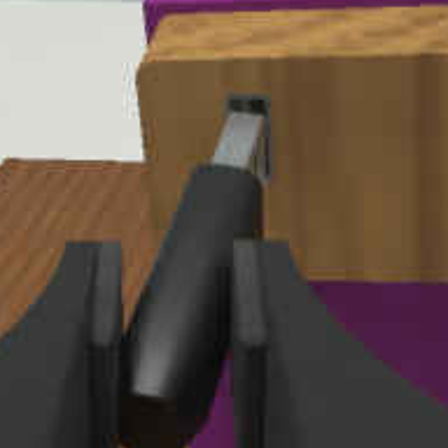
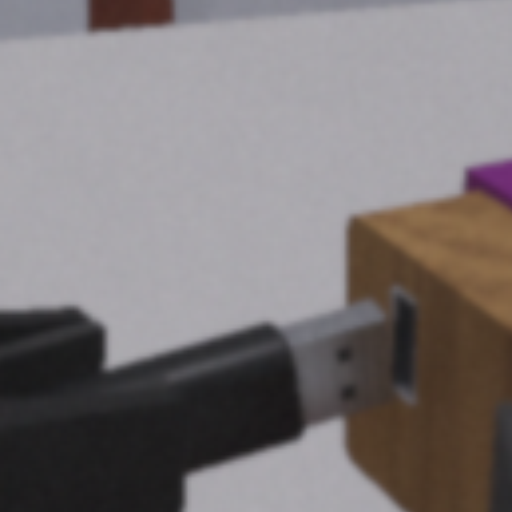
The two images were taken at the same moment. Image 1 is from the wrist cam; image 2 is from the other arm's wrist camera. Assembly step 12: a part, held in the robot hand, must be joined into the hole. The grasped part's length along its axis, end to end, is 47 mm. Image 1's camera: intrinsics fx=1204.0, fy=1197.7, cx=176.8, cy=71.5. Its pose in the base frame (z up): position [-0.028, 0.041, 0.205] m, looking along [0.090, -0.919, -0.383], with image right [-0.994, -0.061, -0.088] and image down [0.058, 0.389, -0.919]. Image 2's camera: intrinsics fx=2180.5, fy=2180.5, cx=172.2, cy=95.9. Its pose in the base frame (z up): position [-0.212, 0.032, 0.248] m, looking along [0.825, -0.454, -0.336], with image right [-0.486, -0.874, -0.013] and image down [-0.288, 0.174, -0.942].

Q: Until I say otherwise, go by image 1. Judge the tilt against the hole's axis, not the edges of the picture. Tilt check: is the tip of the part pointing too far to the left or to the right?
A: right
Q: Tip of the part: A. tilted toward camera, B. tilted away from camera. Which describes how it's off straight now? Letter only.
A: A
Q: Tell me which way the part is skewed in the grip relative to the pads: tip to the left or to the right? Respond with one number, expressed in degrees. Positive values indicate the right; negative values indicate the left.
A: 15
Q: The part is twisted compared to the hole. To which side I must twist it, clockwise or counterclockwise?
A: Counterclockwise
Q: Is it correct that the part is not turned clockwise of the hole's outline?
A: No
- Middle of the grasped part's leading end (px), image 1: (247, 149)
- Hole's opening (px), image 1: (249, 140)
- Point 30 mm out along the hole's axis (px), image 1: (223, 261)
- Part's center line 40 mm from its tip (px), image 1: (166, 376)
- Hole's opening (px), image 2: (403, 344)
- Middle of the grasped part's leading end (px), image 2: (384, 349)
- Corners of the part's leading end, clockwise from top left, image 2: (372, 297), (387, 316), (396, 401), (382, 381)
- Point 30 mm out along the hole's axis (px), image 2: (168, 396)
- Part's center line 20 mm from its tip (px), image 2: (223, 399)
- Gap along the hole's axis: 0.003 m
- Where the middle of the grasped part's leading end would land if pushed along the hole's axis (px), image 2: (403, 345)
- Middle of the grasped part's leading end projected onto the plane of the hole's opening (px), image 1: (249, 141)
